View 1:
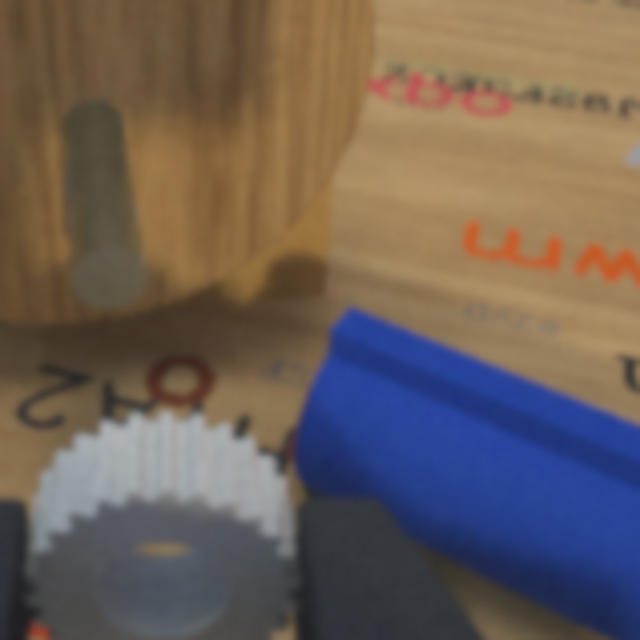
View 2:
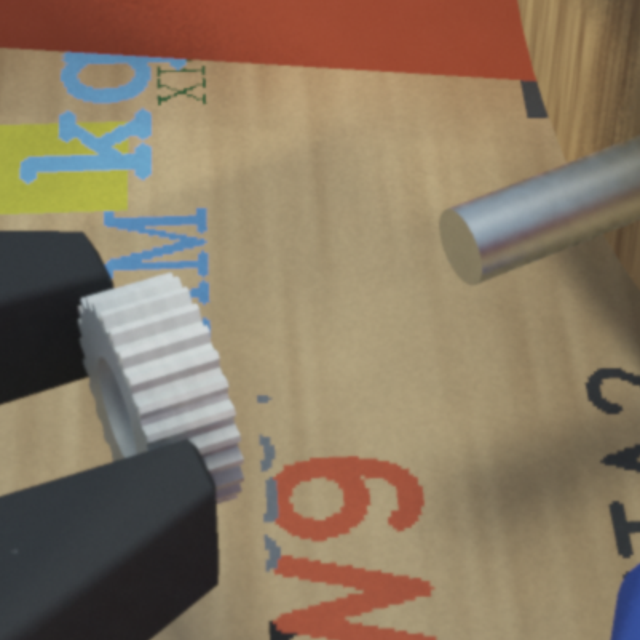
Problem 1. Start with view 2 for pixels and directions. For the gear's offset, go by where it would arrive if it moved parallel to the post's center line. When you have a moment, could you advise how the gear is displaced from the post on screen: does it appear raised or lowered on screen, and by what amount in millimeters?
Lowered, 3.5 mm
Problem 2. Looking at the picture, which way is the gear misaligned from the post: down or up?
Down
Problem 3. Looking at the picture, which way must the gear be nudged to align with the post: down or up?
Up
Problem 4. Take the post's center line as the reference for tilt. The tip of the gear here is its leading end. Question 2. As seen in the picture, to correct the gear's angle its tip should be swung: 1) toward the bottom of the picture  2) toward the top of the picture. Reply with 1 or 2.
2
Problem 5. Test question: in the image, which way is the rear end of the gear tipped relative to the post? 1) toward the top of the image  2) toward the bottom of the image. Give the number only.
1
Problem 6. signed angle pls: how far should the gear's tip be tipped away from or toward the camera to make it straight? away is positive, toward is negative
+4°
